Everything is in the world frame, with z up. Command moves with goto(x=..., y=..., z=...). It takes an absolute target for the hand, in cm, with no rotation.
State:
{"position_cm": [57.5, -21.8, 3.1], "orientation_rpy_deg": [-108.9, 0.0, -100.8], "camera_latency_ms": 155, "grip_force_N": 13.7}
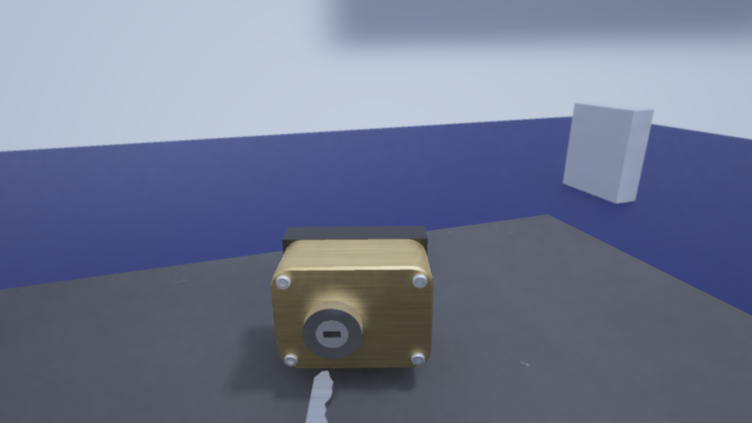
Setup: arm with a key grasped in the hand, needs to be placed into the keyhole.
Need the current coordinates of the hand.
[57.5, -21.8, 3.1]
